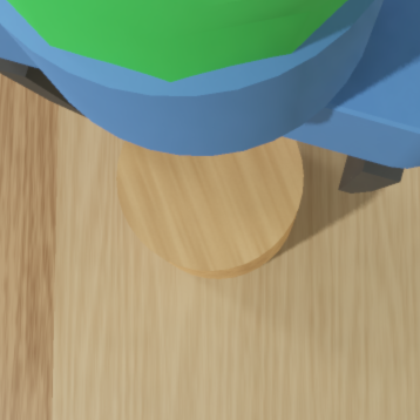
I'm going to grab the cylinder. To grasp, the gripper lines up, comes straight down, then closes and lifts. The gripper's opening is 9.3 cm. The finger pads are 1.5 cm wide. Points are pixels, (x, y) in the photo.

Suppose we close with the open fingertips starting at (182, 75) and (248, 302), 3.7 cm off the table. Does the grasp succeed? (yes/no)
yes
